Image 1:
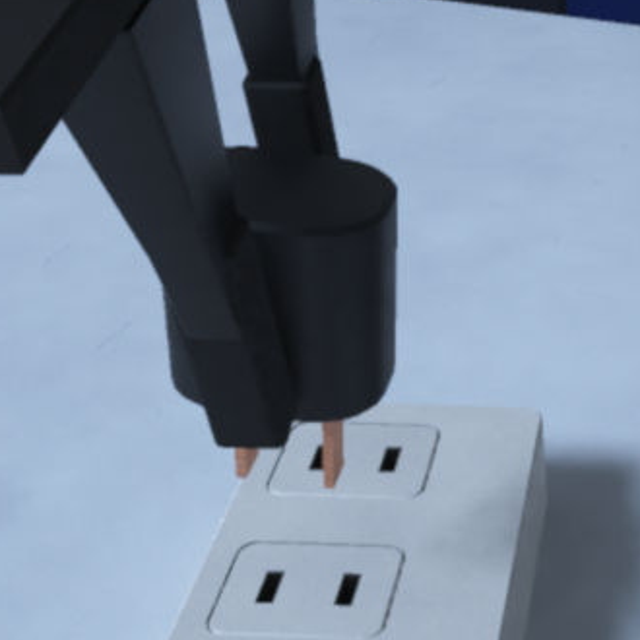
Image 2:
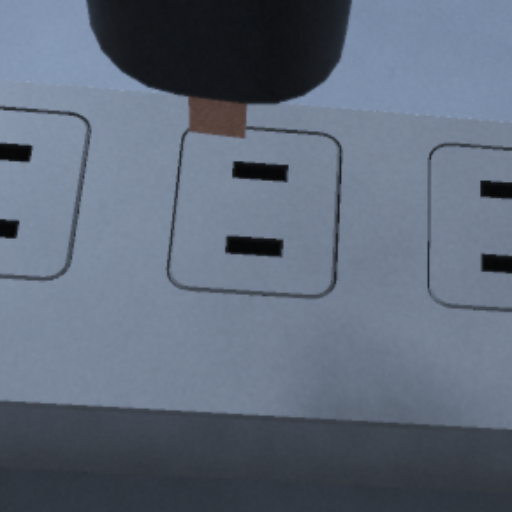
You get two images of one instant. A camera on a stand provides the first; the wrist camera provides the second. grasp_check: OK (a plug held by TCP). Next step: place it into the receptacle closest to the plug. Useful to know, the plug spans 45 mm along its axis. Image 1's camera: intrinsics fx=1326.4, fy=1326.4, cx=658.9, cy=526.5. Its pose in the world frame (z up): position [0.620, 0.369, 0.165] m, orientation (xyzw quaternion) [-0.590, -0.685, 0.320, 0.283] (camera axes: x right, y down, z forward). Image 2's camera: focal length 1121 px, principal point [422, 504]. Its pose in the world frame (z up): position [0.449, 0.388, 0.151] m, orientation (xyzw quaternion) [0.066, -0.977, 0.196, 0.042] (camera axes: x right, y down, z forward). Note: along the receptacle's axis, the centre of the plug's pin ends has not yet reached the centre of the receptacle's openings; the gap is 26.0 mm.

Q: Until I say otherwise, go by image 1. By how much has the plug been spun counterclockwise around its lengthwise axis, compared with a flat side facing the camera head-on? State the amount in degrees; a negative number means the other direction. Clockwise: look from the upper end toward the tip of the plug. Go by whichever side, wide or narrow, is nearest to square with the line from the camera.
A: -15.8

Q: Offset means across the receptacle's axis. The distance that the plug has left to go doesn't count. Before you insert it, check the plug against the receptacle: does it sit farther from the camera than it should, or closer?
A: Closer

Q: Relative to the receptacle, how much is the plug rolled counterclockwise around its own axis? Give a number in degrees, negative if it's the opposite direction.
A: 0.0

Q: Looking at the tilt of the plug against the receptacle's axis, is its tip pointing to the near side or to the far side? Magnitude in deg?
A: Near side, 1.5°

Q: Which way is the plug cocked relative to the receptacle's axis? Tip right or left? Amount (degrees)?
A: Left, 7.6°

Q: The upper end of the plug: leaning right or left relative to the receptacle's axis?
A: Right
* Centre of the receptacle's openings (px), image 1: [308, 588]
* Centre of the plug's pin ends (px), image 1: [290, 472]
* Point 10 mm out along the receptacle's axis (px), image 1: [298, 540]
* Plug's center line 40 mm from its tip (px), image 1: [280, 218]
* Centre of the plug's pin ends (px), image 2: [221, 84]
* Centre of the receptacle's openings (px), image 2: [257, 208]
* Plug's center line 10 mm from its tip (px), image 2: [222, 27]
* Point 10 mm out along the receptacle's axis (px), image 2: [255, 161]
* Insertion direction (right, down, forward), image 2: [-0.11, 0.38, 0.92]
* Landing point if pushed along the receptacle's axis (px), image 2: [232, 219]
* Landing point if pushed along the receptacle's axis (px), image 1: [317, 602]

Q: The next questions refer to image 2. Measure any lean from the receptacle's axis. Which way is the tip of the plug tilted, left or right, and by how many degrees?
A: Left, 3.3 degrees
